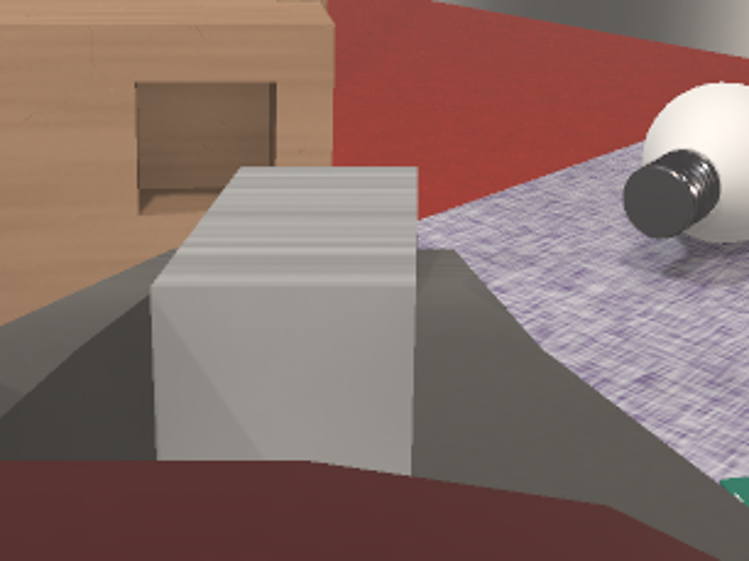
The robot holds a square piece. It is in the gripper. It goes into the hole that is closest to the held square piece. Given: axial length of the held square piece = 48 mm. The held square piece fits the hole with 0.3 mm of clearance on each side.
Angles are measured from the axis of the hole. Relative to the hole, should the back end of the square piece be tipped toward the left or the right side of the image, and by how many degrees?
Toward the right side, 9 degrees

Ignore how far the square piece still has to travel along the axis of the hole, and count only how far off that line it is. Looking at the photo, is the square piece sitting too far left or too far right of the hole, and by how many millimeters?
Too far right, 11.9 mm

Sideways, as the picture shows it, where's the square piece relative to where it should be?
Too far right

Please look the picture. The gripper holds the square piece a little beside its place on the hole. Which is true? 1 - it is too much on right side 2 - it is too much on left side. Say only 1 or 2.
1

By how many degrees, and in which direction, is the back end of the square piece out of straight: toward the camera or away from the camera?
9°, toward the camera

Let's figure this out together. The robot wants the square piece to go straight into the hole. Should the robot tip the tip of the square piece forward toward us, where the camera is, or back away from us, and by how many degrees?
Forward toward us, 9 degrees.
